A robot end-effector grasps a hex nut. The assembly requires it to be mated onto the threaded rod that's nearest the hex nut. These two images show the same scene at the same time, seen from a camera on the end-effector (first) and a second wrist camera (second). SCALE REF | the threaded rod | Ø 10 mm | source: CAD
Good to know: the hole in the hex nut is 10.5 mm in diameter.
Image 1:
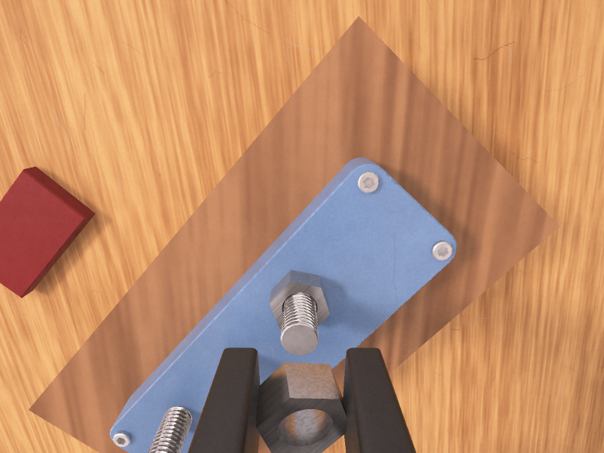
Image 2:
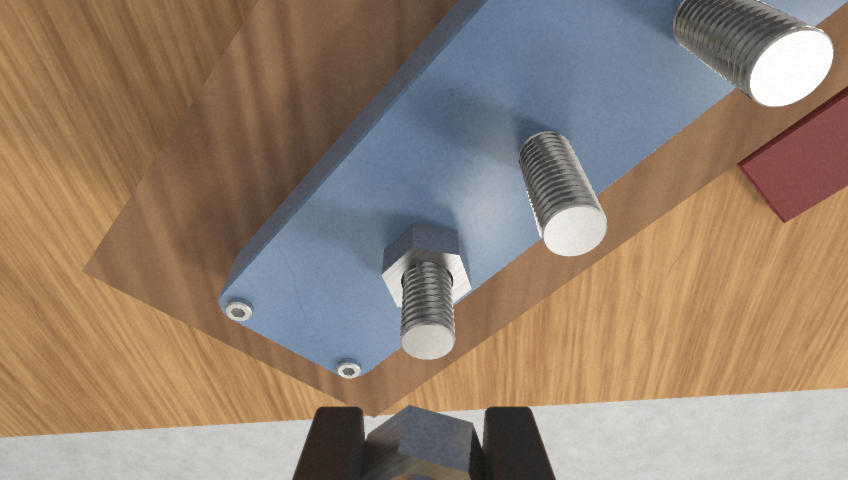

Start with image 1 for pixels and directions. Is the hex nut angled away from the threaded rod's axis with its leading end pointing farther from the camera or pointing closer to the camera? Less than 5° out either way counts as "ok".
closer
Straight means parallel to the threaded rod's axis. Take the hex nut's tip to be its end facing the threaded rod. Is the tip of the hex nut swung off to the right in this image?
No.
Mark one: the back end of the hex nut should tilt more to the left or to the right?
left
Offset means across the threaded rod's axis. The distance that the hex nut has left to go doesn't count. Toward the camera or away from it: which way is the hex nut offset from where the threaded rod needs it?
Toward
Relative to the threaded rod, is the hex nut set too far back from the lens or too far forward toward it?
Too far forward toward the lens, 1 mm.
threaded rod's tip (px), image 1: (299, 340)
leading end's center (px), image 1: (298, 390)
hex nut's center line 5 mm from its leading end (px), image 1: (302, 411)
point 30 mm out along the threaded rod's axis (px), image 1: (298, 437)
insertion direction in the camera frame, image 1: [0.00, -0.30, 0.95]
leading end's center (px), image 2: (428, 449)
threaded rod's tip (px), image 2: (427, 342)
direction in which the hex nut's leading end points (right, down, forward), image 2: [0.15, -0.46, 0.87]
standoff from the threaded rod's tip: 19 mm
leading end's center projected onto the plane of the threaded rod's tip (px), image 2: (427, 347)
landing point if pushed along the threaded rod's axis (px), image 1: (299, 335)
